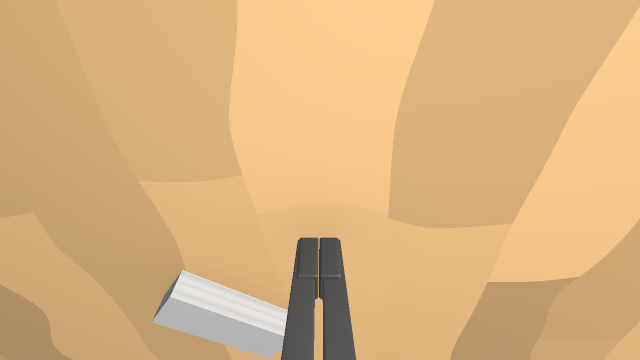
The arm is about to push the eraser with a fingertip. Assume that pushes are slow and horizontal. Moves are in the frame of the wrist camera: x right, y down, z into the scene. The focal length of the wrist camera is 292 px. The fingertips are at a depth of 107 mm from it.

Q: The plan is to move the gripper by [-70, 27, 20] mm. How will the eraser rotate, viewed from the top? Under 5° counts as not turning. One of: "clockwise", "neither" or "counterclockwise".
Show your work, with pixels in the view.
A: The push goes from [318, 249] to [158, 301].
In the view, it goes mostly left.
The center of mass is at [228, 317]. Projected to the push's height, it's at [227, 322].
The push's line passes above the center of mass.
Pushing left, above the center of mass, turns it counterclockwise.
Answer: counterclockwise
